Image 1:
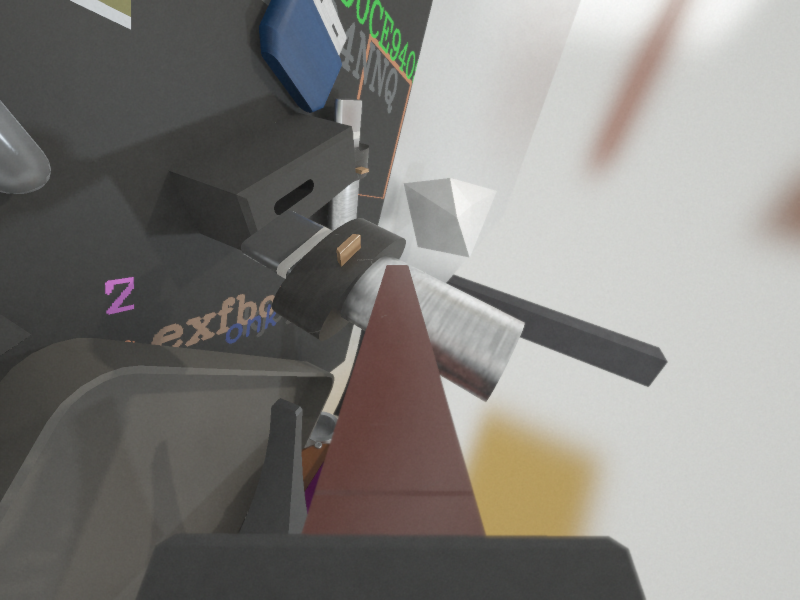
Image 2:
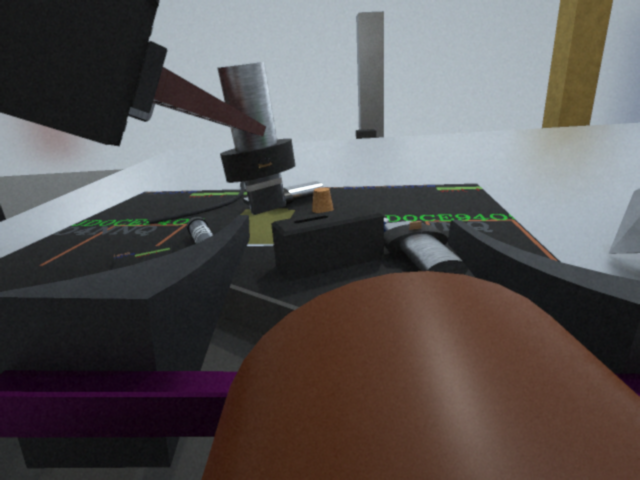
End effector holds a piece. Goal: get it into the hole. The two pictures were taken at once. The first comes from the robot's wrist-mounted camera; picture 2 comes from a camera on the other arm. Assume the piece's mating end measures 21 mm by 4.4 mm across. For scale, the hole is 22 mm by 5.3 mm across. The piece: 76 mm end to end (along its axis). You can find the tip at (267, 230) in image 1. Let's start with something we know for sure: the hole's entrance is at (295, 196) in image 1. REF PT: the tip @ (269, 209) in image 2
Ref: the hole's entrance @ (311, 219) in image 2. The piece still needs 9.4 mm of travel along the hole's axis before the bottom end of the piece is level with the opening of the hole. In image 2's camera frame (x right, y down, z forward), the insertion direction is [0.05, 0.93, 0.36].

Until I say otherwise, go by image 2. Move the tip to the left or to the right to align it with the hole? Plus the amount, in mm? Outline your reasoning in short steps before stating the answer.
Tip at (269, 209), hole at (311, 219)
Gap along the axis ≈ 9.4 mm
Pushed straight in, it lands at (270, 225)
Its miss has a component of 40.4 px to the left
Scale that way ≈ 1.71 px/mm
Offset = 40.4 / 1.71 = 23.6 mm
Final answer: 23.6 mm right
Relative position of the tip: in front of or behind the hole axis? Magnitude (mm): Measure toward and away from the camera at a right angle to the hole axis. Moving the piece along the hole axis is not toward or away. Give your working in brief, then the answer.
Image 2: tip at (269, 209), hole at (311, 219)
Image 1: tip at (267, 230), hole at (295, 196)
Let g be the gap along the axis, d the offset away from image 2's camera, and s the offset to the right in image 2
s ≈ -23.6 mm
In image 2 it looks 7.4 mm out along the axis: 0.95 g + 0.32 d + 0.02 s = 7.4
In image 1 it looks 12.0 mm across the axis (down is positive): -0.93 d - 0.36 s = 12.0
Solving: g = 9.6 mm, d = -3.8 mm
Final answer: 3.8 mm in front
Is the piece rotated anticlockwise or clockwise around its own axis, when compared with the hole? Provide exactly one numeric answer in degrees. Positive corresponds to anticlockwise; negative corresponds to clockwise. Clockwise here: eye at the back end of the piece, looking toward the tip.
5
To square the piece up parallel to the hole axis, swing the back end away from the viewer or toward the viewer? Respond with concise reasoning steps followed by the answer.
If it were straight, the piece would be seen about 74° from end-on
It's seen about 68° from end-on
Its back end leans 74 - 68 = 6° toward the viewer, so its tip points away from the viewer
Final answer: away
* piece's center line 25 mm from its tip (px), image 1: (334, 266)
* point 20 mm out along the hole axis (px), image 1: (342, 212)
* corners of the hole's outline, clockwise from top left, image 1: (272, 203), (312, 176), (314, 190), (276, 217)
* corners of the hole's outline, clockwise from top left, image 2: (292, 221), (325, 215), (329, 217), (295, 224)
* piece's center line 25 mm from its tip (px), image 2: (261, 167)
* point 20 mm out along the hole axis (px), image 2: (308, 186)
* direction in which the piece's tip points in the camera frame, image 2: [0.10, 0.88, 0.45]
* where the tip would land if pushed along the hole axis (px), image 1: (243, 221)
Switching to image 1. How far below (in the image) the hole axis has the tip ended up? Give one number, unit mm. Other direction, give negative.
13.3
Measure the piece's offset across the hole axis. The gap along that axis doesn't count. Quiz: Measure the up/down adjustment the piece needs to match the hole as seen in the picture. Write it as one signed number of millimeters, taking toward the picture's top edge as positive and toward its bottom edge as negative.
+13.3 mm
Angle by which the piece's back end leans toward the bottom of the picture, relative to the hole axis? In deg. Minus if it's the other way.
7
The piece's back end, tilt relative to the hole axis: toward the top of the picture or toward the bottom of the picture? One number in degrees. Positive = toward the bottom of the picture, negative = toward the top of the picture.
7
